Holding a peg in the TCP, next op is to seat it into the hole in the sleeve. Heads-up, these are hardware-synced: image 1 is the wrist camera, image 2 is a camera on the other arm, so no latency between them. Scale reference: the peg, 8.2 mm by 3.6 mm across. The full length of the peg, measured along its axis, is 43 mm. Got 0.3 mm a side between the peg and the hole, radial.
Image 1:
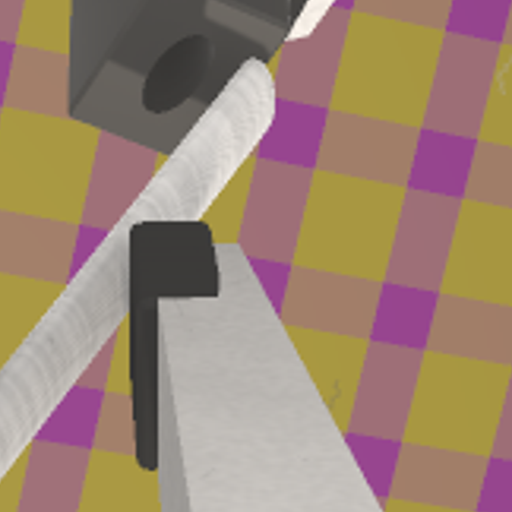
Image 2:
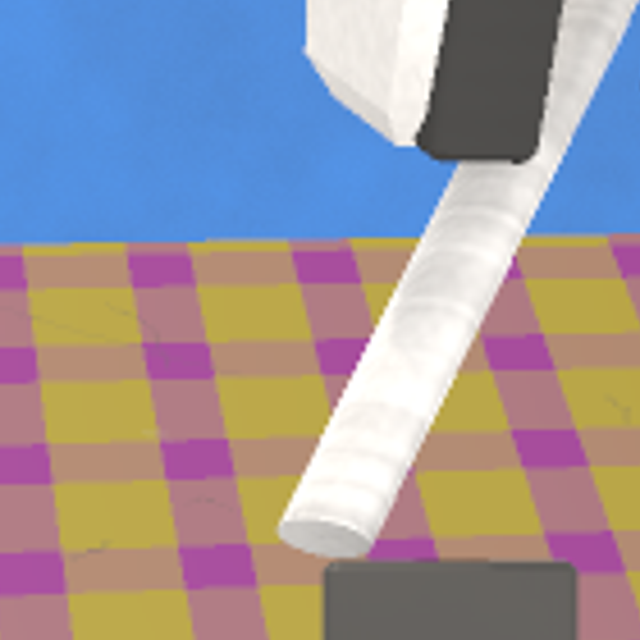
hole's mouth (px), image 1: (177, 74)
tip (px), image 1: (255, 97)
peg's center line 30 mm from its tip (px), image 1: (58, 351)
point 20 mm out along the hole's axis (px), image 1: (181, 252)
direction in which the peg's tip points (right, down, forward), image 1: [0.51, -0.66, 0.55]
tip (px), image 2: (323, 538)
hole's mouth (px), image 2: (451, 560)
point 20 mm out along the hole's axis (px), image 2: (451, 138)
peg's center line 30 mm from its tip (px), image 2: (582, 13)
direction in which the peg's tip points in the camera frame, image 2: [-0.42, 0.89, -0.15]
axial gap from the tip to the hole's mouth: 1 mm
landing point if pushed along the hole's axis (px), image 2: (323, 561)
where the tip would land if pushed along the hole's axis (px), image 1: (254, 88)
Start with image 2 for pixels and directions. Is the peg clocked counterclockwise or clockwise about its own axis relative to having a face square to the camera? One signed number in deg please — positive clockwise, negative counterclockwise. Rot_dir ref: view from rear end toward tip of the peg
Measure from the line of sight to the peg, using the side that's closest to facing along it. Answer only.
-21
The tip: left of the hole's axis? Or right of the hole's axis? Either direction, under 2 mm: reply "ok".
left
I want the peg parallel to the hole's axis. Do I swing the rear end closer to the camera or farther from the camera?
closer
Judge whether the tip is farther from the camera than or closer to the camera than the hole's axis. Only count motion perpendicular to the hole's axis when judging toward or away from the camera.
closer
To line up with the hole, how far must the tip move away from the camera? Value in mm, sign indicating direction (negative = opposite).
1
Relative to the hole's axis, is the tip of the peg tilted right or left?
left
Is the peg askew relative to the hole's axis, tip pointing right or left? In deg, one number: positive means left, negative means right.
25
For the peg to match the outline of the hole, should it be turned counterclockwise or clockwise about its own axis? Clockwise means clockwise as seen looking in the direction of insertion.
clockwise
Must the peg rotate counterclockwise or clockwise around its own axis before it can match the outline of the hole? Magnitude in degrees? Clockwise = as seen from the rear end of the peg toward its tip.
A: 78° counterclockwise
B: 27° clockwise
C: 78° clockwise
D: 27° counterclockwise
B
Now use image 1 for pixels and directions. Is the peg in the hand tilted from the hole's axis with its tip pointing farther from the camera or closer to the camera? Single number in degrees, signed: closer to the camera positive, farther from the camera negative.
1
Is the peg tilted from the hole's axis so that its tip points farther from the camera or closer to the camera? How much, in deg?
closer, 1°
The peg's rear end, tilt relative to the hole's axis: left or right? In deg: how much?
left, 30°
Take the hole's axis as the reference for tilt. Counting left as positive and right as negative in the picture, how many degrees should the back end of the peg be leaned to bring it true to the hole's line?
-30°
